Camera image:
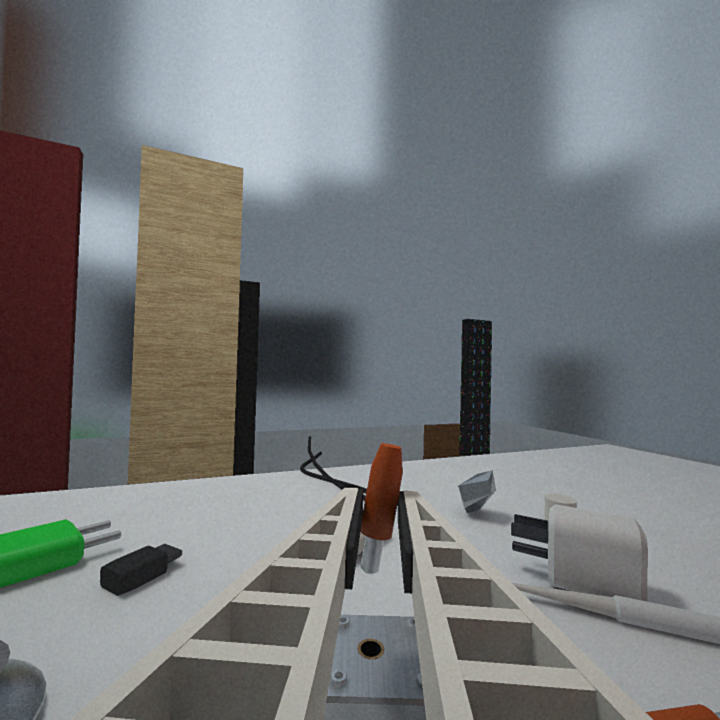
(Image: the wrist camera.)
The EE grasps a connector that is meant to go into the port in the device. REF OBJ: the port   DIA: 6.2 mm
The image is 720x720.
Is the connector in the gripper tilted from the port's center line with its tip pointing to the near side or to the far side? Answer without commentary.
near side
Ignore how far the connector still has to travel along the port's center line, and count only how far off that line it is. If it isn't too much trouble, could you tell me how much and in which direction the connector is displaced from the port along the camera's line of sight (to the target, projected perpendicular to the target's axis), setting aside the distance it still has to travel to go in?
1.2 mm toward the camera
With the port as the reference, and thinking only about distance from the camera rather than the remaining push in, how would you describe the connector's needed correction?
Further from the camera
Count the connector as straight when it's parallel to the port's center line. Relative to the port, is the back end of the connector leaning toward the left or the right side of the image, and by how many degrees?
Toward the right side, 8.8 degrees
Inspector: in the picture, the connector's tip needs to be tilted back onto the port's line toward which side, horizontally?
Right
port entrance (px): (370, 648)
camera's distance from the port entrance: 13.7 cm
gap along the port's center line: 23.2 mm
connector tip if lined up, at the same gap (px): (372, 568)
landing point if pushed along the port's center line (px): (367, 651)
